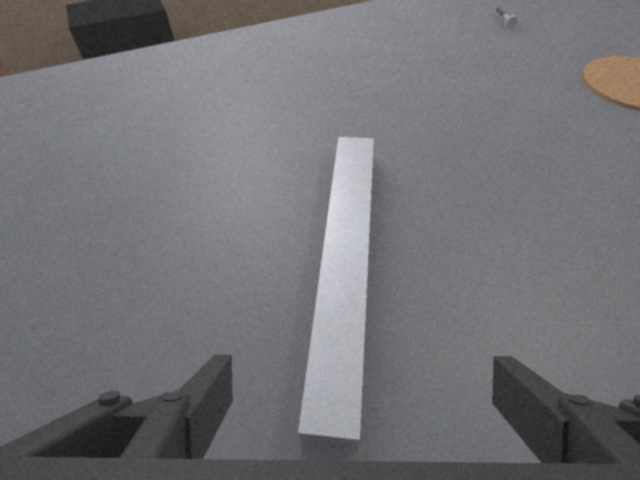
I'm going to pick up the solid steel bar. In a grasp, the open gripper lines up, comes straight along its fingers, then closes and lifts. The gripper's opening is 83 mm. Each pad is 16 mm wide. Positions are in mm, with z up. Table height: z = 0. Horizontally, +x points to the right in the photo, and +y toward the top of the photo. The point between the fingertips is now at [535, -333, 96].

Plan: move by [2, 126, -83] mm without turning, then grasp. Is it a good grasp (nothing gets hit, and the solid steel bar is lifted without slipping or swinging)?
Yes.

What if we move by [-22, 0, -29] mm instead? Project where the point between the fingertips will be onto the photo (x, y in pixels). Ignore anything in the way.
[297, 410]

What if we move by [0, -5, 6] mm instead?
[363, 388]

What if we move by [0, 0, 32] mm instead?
[367, 332]

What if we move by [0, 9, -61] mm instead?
[352, 413]
